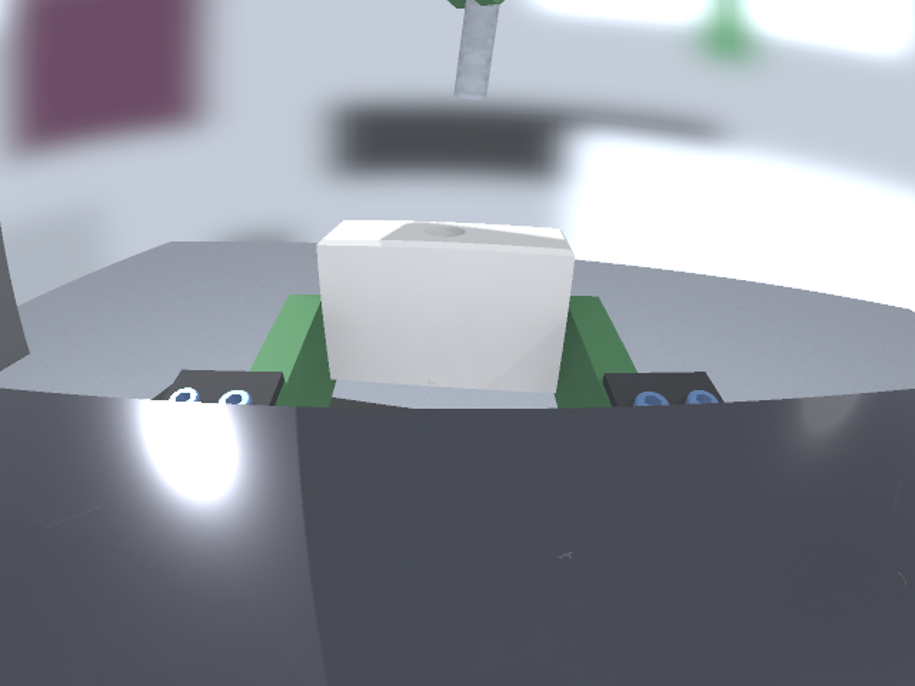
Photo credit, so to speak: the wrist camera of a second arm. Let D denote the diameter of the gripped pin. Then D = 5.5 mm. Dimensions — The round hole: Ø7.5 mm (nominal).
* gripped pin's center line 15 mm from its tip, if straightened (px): (472, 13)
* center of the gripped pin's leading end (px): (469, 97)
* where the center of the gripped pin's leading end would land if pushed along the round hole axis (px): (465, 232)
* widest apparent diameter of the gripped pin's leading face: 33 px
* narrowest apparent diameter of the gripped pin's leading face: 3 px
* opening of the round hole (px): (445, 231)
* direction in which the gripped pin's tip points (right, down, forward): [-0.12, 0.82, 0.56]
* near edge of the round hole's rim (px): (444, 236)
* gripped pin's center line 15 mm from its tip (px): (481, 13)
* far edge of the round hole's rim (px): (445, 226)

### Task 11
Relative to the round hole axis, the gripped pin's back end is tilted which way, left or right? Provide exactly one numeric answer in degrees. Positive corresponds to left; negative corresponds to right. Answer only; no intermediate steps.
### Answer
-5

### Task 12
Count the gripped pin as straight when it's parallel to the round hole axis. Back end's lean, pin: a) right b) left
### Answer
a

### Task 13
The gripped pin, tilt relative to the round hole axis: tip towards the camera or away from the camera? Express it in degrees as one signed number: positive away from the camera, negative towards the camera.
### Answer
+6
